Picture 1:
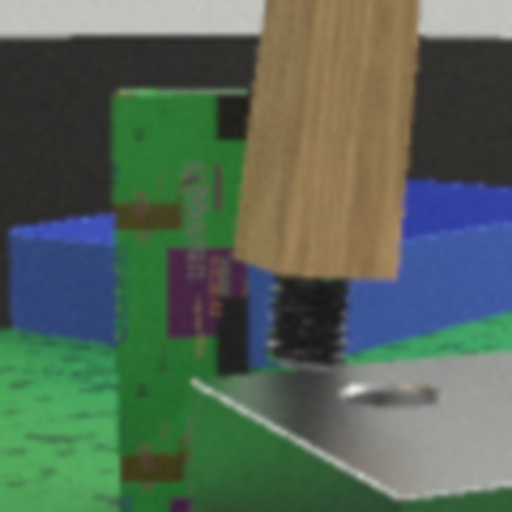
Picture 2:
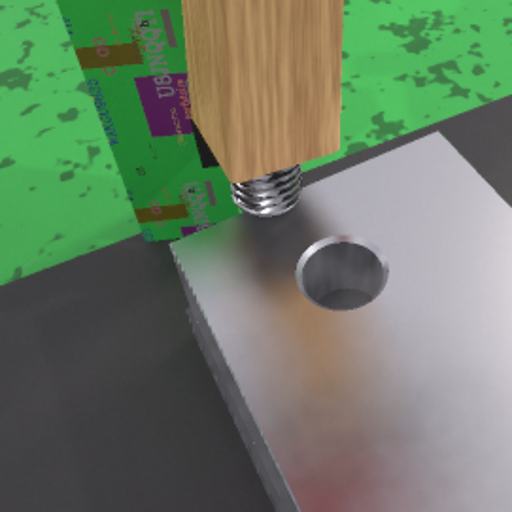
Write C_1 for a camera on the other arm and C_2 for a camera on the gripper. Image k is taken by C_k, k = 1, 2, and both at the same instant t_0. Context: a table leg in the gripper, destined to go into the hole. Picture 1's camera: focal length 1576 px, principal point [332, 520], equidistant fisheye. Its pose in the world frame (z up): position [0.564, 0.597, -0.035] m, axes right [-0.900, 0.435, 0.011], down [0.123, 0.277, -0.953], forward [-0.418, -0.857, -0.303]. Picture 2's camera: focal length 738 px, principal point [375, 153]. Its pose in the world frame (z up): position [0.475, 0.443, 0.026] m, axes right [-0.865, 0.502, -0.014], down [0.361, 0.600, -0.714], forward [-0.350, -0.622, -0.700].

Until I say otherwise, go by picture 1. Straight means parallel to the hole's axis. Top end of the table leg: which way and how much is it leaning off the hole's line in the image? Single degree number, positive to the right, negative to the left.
5°

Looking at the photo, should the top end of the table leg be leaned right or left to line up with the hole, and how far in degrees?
Left, 5°

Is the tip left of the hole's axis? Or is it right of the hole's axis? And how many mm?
16.2 mm left

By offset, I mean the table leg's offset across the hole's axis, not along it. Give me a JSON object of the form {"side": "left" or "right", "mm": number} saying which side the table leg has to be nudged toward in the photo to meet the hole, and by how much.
{"side": "right", "mm": 16.2}

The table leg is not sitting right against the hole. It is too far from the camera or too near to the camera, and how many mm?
Too far from the camera, by 22.3 mm.

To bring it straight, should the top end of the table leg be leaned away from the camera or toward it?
Lean it 2 degrees toward the camera.

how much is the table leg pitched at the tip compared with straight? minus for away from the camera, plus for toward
+2°
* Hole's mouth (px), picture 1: [392, 394]
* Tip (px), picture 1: [303, 362]
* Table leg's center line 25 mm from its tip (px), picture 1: [317, 231]
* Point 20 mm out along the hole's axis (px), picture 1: [395, 281]
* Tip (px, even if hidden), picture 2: [266, 192]
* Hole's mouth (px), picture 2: [342, 271]
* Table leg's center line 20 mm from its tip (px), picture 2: [264, 124]
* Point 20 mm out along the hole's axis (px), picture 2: [337, 206]
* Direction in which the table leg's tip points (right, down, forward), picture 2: [-0.08, 0.74, 0.67]
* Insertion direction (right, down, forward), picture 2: [0.01, 0.71, 0.70]
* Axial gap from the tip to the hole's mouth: 0.9 mm
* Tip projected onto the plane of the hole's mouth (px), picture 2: [267, 195]
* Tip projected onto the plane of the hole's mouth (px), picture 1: [303, 367]
